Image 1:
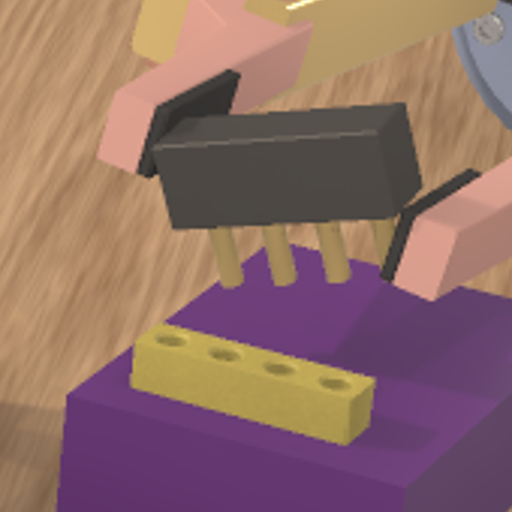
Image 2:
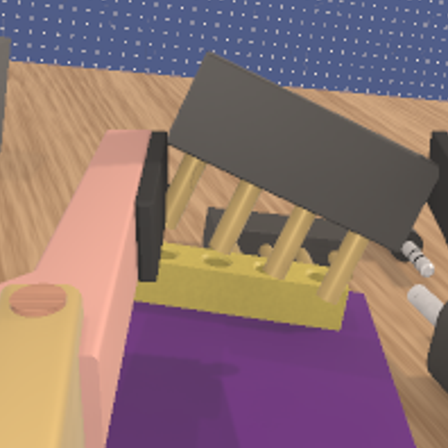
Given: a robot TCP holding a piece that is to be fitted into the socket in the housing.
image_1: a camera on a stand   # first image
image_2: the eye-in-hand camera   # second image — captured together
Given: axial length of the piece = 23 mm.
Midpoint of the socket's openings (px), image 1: [254, 360]
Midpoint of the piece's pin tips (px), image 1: [312, 279]
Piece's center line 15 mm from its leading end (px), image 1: [288, 177]
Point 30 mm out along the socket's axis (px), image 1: [280, 146]
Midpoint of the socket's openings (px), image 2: [242, 264]
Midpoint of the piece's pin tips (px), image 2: [246, 261]
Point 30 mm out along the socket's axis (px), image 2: [278, 68]
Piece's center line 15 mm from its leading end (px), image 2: [296, 160]
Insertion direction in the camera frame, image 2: [-0.16, 0.94, 0.31]
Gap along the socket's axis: 6.6 mm
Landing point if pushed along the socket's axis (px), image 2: [238, 306]
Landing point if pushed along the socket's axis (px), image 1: [306, 324]
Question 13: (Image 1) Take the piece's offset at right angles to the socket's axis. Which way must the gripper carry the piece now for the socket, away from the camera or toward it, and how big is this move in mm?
Toward the camera, 13.2 mm.
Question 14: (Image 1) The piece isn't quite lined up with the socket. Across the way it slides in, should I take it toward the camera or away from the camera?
toward
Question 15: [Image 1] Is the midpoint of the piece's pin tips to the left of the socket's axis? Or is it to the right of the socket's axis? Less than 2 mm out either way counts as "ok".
Right
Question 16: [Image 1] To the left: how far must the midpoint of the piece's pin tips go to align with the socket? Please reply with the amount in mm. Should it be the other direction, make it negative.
6.3
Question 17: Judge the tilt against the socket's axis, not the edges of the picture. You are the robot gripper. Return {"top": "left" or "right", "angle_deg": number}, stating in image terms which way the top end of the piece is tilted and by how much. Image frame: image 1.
{"top": "left", "angle_deg": 18.6}
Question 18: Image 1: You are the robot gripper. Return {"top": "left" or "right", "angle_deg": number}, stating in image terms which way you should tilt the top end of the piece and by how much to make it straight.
{"top": "right", "angle_deg": 18.6}
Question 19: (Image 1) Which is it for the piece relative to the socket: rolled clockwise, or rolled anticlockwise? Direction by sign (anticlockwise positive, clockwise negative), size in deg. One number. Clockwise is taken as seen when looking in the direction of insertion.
0.0
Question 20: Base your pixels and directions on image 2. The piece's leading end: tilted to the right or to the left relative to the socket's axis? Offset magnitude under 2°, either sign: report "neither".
Left
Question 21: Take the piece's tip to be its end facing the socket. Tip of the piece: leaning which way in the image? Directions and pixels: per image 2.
Left
